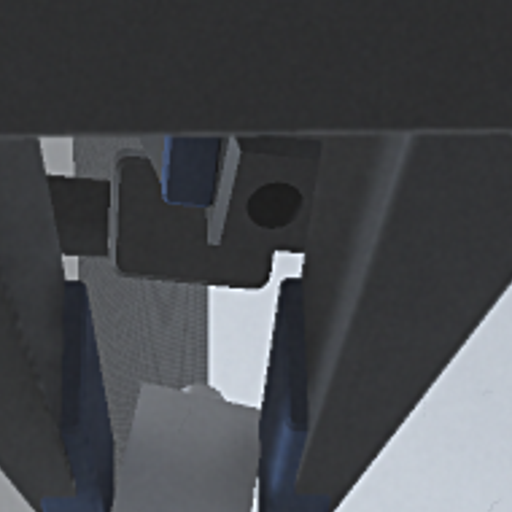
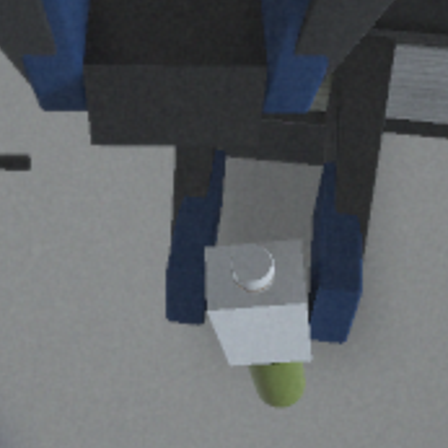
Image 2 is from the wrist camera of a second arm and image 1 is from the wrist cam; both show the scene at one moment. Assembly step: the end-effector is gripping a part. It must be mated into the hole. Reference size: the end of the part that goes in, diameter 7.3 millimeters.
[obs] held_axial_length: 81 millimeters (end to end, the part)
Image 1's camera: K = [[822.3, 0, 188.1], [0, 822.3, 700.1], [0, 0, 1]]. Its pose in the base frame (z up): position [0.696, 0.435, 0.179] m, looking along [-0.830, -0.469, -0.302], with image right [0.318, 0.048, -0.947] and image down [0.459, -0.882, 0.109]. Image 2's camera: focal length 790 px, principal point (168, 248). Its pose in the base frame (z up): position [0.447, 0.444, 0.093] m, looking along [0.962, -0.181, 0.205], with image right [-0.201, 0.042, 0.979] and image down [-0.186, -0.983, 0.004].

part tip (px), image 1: (201, 402)
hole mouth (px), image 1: (274, 206)
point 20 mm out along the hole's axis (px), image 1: (280, 322)
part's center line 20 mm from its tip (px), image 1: (182, 505)
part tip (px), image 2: (251, 262)
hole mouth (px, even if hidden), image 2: (197, 106)
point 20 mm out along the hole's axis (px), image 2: (193, 194)
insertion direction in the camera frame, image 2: [0.00, -0.61, -0.79]
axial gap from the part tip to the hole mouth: 28.1 mm
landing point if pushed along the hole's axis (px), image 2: (267, 146)
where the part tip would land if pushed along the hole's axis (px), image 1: (199, 243)
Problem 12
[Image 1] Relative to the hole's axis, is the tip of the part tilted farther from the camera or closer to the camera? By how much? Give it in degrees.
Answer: farther, 15°
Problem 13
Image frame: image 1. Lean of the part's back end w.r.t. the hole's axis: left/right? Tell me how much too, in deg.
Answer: left, 7°
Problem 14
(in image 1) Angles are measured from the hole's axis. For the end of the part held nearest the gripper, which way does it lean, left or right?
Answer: left
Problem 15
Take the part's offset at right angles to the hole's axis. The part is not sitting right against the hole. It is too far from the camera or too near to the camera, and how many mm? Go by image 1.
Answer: Too far from the camera, by 6.1 mm.
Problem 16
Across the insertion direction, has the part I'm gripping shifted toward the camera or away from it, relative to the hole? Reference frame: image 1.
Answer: It has shifted away from the camera.
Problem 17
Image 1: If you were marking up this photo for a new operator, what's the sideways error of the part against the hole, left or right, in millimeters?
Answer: Left, 11.7 mm
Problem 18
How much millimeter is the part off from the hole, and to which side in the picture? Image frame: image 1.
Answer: 11.7 mm to the left
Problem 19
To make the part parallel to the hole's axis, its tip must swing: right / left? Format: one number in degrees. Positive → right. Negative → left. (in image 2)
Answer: 9
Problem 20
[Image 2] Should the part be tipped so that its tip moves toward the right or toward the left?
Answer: Its tip should move toward the right.
